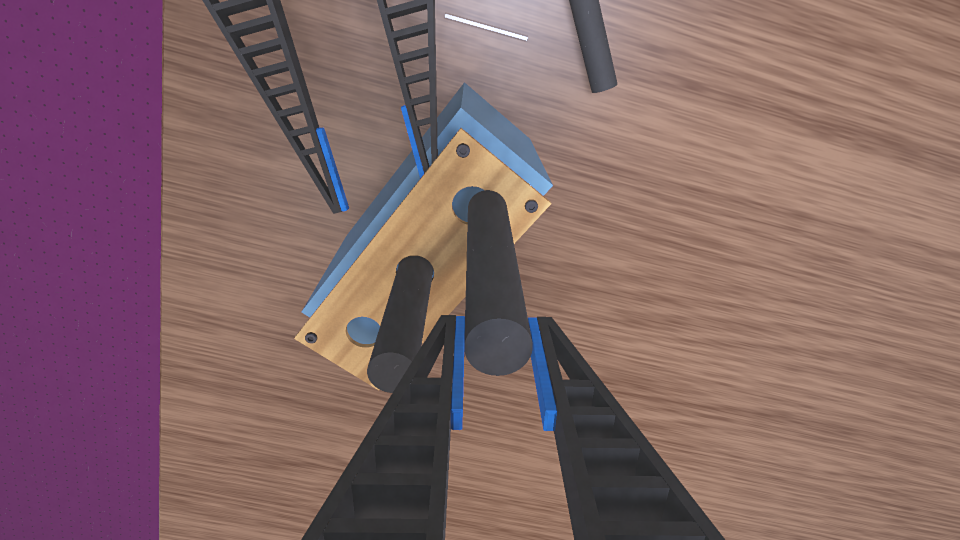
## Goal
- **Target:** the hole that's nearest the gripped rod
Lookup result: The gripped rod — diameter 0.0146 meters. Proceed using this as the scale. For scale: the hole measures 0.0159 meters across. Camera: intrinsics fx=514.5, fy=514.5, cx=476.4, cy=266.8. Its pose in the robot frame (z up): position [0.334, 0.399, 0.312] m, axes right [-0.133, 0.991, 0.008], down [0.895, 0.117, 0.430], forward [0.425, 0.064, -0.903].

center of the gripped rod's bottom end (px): [487, 209]
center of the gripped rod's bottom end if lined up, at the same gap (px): [472, 213]
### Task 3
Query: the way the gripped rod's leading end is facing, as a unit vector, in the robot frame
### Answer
[0.00, 0.00, -1.00]
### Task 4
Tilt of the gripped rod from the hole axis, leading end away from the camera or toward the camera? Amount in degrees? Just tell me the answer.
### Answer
0 degrees
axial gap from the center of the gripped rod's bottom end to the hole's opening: 0.82 cm
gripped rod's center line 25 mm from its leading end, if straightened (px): [489, 233]
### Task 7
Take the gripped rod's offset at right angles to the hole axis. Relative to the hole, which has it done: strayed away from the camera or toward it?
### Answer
toward
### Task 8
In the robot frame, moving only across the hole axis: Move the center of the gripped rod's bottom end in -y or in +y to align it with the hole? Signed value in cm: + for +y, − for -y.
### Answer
-0.54
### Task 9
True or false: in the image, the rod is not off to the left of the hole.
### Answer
True
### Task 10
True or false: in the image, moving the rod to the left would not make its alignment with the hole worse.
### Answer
True
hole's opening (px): [472, 206]
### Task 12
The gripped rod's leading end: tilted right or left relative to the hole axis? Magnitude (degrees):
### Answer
0 degrees
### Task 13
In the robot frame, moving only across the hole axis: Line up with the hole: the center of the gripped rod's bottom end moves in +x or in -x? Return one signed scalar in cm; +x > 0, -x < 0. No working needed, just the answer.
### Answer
0.23
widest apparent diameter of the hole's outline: 41 px
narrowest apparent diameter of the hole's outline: 39 px
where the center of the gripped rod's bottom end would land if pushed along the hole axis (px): [486, 202]
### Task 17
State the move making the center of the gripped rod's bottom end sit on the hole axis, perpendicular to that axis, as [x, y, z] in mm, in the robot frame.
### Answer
[2.3, -5.4, 0.0]
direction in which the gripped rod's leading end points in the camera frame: [-0.01, -0.43, 0.90]
